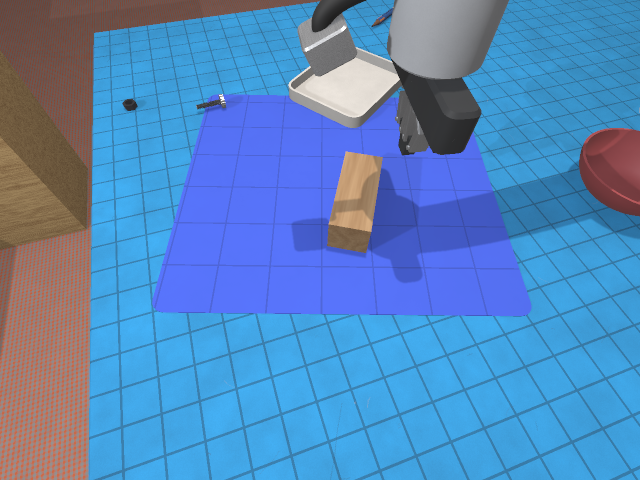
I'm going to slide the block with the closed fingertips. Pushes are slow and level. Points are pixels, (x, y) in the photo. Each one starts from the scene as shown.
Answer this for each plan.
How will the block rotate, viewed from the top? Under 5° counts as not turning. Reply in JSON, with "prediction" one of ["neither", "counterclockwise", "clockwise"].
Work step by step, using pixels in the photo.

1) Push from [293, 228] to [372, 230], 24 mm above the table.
Center of mass: [355, 200]
Looking along the push, its line passes 43 mm right of the center of mass.
Pushing on the right turns it counterclockwise.
Answer: {"prediction": "counterclockwise"}

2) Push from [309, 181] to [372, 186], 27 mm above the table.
Center of mass: [355, 200]
Looking along the push, its line passes 19 mm left of the center of mass.
Pushing on the left turns it clockwise.
Answer: {"prediction": "clockwise"}

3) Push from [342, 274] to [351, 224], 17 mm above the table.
Center of mass: [355, 200]
Looking along the push, its line passes 1 mm right of the center of mass.
That leaves almost no lever to turn it.
Answer: {"prediction": "neither"}
